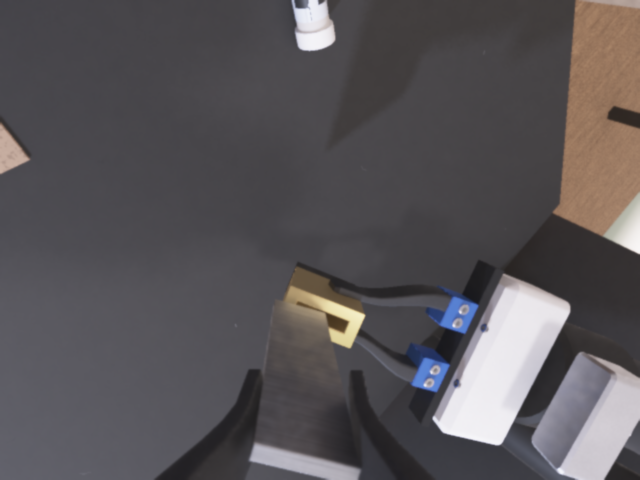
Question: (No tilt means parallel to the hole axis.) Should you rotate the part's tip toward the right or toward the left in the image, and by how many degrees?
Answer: Toward the right, 4°
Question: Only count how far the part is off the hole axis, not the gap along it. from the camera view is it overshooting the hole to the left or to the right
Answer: to the left
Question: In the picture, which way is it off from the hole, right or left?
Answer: left
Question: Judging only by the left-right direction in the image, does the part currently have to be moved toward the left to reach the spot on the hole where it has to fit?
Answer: No
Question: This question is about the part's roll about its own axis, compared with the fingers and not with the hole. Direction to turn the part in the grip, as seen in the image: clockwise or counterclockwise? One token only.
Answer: counterclockwise
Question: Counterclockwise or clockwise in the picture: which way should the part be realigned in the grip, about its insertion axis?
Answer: counterclockwise
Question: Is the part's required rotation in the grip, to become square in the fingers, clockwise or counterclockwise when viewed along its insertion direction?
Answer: Counterclockwise
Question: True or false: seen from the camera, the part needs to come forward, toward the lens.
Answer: False
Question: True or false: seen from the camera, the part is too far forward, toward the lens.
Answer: True
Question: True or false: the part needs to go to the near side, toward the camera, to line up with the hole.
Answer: False
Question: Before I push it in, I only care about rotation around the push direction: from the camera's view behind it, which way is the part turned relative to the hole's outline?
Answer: Counterclockwise
